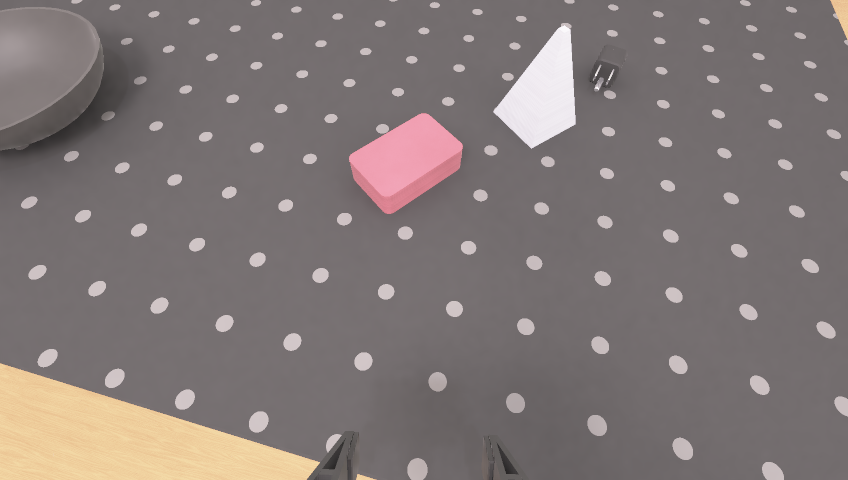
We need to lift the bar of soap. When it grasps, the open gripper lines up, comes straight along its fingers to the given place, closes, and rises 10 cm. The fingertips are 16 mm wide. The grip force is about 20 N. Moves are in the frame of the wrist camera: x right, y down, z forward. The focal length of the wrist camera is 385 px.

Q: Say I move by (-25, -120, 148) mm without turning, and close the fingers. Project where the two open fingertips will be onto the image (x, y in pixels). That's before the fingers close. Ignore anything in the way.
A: (358, 195) and (422, 196)

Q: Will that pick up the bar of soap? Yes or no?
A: No
